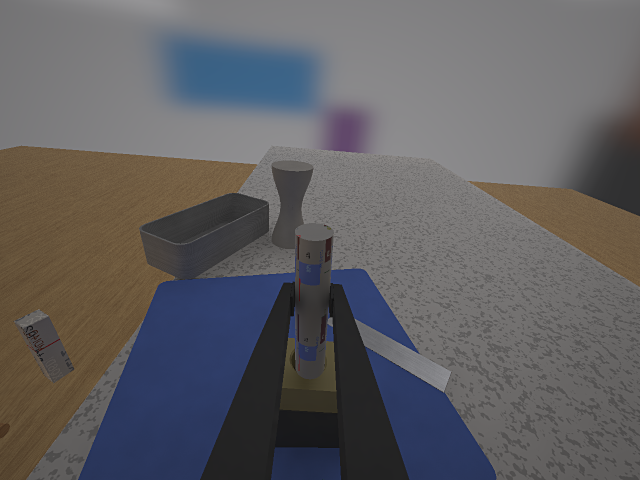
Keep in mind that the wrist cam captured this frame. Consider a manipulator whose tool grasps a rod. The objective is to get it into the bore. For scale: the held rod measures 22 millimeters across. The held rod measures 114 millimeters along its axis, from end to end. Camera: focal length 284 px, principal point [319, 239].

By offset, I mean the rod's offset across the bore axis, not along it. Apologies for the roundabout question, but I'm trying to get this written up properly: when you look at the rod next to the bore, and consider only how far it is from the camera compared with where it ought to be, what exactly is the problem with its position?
It's too close to the camera
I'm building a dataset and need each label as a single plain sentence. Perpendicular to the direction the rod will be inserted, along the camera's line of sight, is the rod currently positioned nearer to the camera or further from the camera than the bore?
It is positioned nearer to the camera.
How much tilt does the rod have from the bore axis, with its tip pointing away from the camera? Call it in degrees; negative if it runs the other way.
+1
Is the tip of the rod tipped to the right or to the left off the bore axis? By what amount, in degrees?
7° right
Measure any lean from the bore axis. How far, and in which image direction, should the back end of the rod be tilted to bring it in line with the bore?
7° to the right
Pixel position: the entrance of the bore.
[308, 359]
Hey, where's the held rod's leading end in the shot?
[309, 366]
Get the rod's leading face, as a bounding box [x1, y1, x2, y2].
[295, 354, 324, 379]
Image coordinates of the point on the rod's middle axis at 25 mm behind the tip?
[310, 342]
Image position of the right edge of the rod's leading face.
[324, 368]
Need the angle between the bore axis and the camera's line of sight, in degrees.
40
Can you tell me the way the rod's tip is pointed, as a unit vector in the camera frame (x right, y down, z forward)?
[-0.04, 0.88, 0.48]
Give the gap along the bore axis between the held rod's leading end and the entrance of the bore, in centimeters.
0.81
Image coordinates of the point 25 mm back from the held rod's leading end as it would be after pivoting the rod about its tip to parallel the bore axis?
[314, 342]
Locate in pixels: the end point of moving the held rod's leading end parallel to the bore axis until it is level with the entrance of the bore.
[308, 373]
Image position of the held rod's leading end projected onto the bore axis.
[309, 352]
